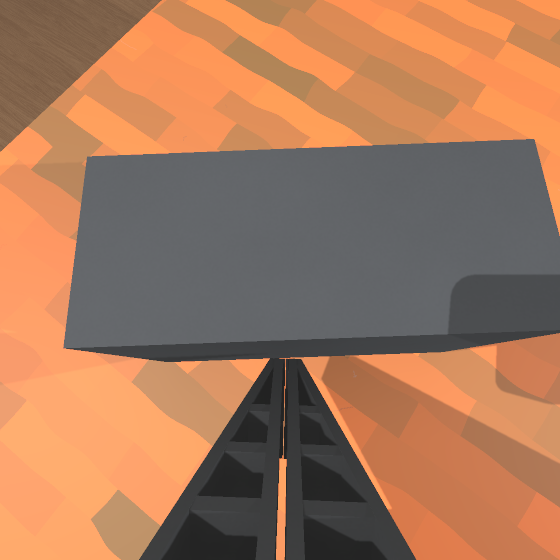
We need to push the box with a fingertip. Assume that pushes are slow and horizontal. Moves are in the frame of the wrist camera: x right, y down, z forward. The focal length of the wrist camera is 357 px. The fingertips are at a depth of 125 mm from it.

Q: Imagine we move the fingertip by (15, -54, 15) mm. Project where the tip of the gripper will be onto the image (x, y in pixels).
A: (324, 225)

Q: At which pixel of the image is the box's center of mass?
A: (306, 277)

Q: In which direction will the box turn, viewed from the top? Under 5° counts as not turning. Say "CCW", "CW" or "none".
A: none

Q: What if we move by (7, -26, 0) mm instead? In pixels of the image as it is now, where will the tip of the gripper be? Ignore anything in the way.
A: (305, 297)

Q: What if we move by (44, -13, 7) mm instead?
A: (402, 333)

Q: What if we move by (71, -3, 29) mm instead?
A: (447, 349)

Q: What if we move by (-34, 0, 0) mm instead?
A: (189, 372)

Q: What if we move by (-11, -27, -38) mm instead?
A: (241, 302)
